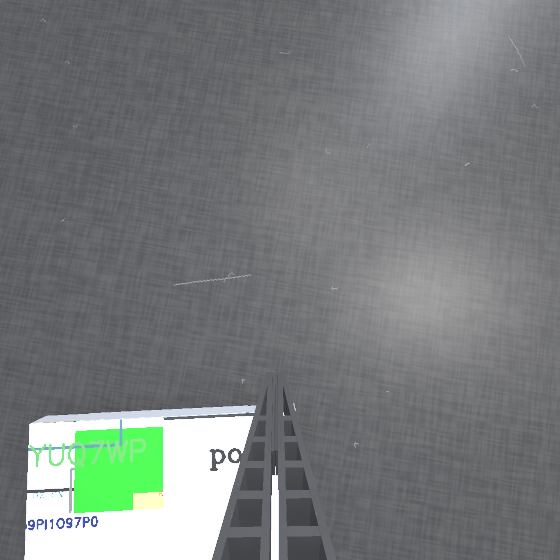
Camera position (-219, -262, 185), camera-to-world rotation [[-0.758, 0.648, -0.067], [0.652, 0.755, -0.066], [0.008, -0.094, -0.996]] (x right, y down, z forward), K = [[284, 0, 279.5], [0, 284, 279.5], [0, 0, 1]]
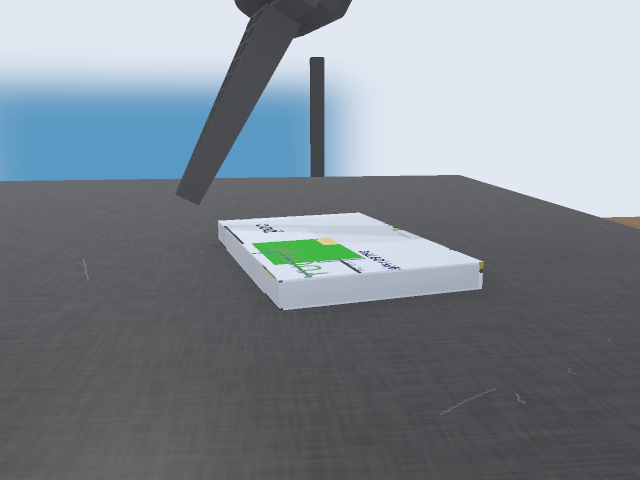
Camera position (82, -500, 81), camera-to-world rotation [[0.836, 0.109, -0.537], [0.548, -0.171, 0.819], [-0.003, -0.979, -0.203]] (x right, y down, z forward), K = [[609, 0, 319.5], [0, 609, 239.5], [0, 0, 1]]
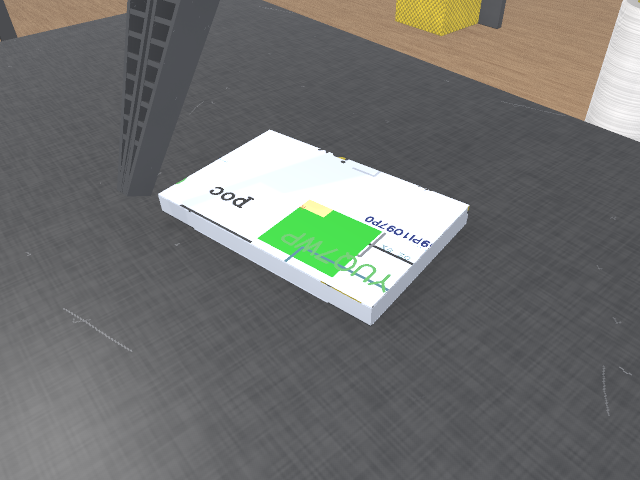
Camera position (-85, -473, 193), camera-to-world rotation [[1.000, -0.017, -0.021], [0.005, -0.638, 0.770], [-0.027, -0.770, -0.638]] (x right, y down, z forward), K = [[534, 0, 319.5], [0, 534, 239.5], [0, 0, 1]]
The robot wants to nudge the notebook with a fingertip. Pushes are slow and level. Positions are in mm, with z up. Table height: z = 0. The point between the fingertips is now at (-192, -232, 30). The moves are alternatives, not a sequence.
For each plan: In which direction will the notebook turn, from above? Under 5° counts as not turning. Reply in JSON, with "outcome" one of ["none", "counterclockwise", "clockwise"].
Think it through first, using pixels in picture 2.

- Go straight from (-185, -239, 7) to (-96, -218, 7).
Center of mass: (329, 249)
Path: (189, 238) to (329, 248)
The line of the push goes through the center of mass.
The fingertip meets that side 39° from head-on, so it slides along it, and the force ends up left of the center of mass.
That turns it clockwise.
Answer: {"outcome": "clockwise"}

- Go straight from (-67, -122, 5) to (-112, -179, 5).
Center of mass: (329, 249)
Path: (445, 230) to (341, 238)
Looking along the push, its line passes 36 mm right of the center of mass.
Pushing on the right turns it counterclockwise.
Answer: {"outcome": "counterclockwise"}
